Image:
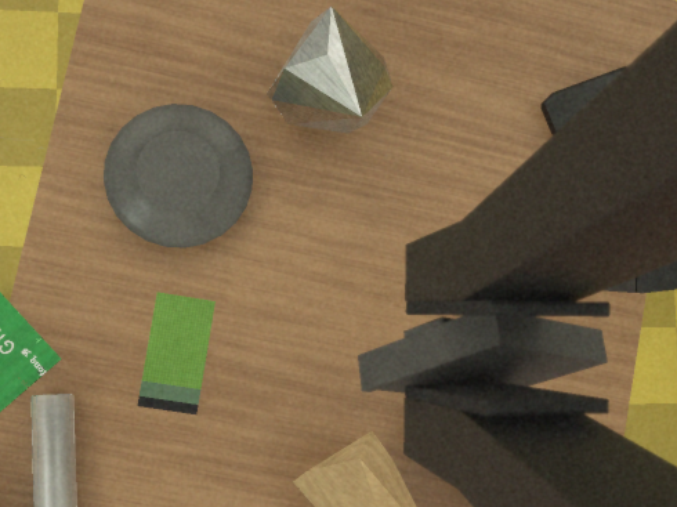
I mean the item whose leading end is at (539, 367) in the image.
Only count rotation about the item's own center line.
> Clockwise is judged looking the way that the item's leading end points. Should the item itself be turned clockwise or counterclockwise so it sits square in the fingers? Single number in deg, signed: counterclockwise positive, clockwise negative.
-17
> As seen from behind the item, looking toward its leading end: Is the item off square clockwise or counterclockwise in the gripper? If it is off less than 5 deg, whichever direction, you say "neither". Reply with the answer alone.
counterclockwise
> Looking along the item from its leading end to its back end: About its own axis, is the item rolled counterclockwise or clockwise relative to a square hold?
clockwise
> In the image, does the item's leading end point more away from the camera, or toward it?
away
